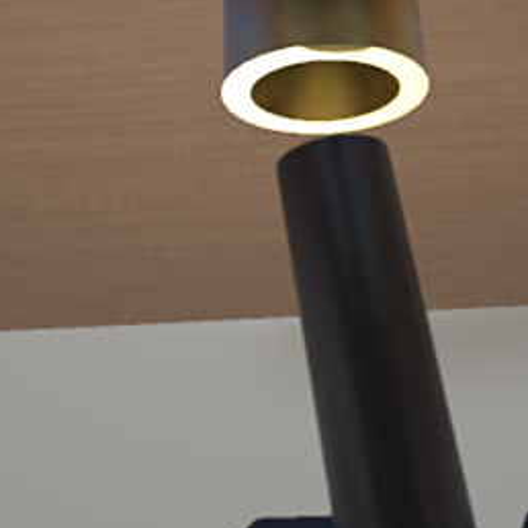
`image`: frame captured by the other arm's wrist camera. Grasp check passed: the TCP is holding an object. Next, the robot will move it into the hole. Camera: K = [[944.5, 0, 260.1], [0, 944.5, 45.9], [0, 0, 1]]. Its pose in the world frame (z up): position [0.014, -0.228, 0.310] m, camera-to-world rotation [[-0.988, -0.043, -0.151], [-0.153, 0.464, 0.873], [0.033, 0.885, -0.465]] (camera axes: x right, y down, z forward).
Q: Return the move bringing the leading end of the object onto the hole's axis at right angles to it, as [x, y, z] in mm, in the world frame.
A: [-0.2, 2.1, 0.0]
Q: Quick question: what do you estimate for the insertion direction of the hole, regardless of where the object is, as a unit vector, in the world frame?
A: [-0.02, 0.00, -1.00]
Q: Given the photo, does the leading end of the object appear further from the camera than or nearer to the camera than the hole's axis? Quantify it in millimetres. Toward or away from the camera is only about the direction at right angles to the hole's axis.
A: 2.1 mm nearer
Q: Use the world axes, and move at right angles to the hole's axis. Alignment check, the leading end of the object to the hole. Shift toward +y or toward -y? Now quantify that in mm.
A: 2.1 mm +y
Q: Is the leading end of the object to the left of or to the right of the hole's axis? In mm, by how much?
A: 0.3 mm right
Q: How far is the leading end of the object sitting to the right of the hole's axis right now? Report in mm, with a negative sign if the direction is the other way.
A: 0.3
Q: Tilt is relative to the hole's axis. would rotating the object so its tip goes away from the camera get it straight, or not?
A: no
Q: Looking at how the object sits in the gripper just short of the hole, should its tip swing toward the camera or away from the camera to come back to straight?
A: Its tip should swing 3° toward the camera.
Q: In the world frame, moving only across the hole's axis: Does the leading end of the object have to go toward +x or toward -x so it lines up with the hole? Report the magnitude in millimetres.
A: 0.2 mm -x
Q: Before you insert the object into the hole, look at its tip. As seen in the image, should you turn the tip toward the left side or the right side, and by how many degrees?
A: The right side, 7 degrees
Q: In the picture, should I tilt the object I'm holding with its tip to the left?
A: No
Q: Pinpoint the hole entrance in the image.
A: (324, 92)
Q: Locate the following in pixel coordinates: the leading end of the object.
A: (332, 160)
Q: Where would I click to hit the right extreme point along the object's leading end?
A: (388, 151)
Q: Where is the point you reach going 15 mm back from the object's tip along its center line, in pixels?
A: (365, 330)
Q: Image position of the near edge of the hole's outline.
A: (322, 58)
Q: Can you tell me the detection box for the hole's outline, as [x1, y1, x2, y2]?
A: [248, 57, 401, 122]
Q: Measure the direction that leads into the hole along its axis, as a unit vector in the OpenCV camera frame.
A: [-0.02, -0.88, 0.47]
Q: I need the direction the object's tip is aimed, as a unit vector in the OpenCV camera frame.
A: [-0.14, -0.84, 0.52]
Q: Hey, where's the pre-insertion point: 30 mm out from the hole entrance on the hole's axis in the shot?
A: (343, 437)
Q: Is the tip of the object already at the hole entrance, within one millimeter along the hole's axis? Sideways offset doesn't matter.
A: no
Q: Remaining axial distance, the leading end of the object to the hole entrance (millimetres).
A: 7.6 mm
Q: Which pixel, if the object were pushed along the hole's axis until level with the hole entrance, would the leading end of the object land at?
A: (327, 82)
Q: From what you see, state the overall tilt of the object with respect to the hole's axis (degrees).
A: 8
